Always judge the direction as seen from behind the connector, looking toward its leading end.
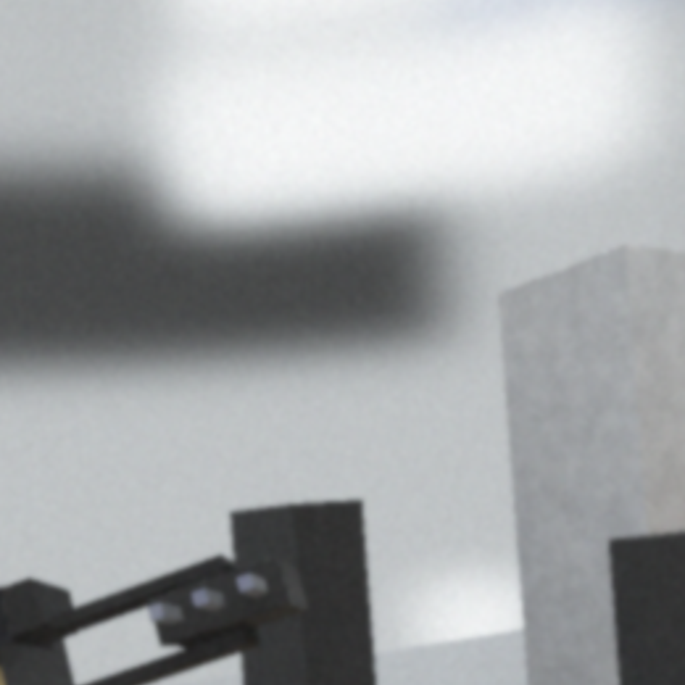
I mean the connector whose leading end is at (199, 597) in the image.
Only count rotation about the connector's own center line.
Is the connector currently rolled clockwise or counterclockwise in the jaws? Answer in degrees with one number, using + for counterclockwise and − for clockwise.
2
